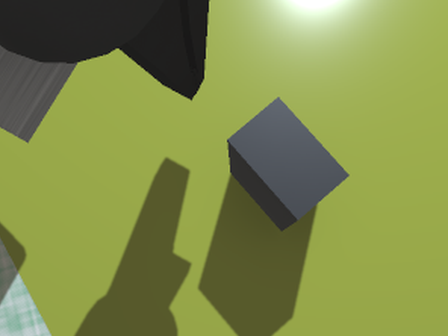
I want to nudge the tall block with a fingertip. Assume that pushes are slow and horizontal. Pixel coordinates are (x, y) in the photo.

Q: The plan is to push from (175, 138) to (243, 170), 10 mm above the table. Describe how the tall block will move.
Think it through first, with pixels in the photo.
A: In the photo, it goes mostly right.
The center of mass is at (280, 174). Projected to the push's height, it's at (275, 183).
The push's line passes through the center of mass.
Pushing right, through the center of mass, slides it with almost no turn.
Answer: It slides along with almost no turn.
